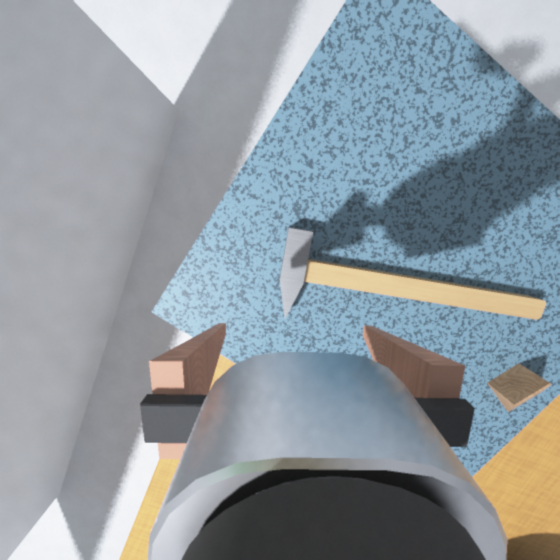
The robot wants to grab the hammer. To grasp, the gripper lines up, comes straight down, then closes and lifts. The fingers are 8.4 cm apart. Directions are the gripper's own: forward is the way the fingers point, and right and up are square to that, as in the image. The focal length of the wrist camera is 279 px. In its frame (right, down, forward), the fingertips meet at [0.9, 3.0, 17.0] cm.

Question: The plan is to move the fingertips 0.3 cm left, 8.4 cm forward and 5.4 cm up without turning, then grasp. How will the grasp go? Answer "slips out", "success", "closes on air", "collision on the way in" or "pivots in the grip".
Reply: success

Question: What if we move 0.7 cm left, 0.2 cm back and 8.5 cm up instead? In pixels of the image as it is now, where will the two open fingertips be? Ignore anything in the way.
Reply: [206, 180] and [363, 183]

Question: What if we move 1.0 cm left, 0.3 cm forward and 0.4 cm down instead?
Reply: [211, 331] and [346, 333]

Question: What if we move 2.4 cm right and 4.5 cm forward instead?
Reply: [267, 305] and [376, 307]
